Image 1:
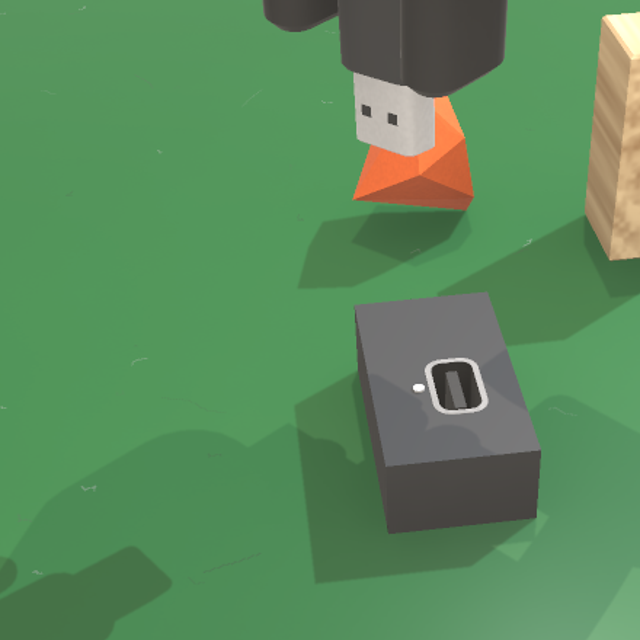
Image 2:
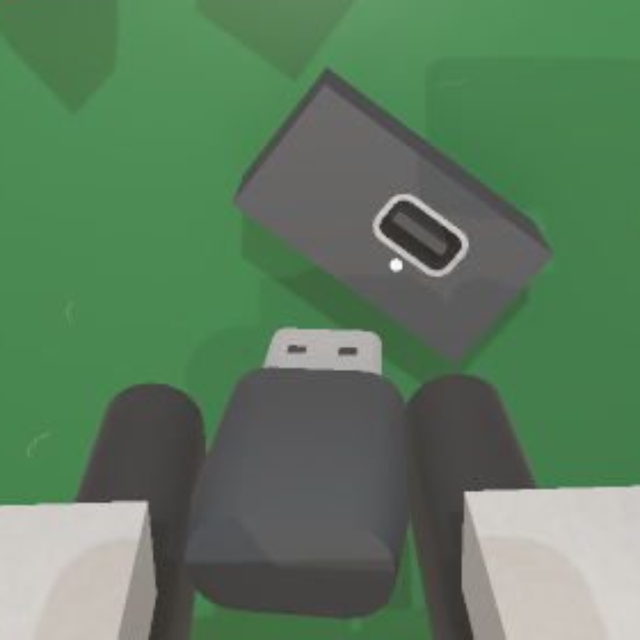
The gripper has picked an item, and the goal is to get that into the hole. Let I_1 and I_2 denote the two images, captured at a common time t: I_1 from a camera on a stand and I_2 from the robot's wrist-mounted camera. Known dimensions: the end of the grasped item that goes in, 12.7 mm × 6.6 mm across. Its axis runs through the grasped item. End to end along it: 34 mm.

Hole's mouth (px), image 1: (456, 385)
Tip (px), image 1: (395, 142)
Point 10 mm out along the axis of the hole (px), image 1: (456, 336)
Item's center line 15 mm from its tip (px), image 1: (392, 44)
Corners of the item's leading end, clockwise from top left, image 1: (352, 139), (381, 126), (439, 145), (410, 159)
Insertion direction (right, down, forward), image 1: [0.04, 0.73, 0.69]
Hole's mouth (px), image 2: (420, 235)
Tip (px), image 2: (326, 354)
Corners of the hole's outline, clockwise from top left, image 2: (402, 194), (467, 242), (439, 275), (374, 228)
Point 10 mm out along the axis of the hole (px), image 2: (426, 261)
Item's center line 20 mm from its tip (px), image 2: (308, 459)
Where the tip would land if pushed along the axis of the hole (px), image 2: (331, 227)
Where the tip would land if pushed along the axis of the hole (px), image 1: (400, 348)
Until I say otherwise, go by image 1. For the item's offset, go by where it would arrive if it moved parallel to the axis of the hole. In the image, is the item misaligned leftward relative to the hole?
Yes
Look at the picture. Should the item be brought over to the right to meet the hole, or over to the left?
right
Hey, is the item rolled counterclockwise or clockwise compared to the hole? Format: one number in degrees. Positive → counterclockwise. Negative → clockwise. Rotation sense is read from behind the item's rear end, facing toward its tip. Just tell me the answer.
38
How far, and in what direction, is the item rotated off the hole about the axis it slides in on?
38 degrees counterclockwise
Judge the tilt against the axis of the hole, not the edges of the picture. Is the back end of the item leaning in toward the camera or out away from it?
away
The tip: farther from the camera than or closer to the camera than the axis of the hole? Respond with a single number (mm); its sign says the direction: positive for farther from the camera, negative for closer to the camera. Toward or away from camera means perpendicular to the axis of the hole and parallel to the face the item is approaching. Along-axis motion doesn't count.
11.0
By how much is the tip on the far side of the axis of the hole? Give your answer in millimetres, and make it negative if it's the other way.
11.0
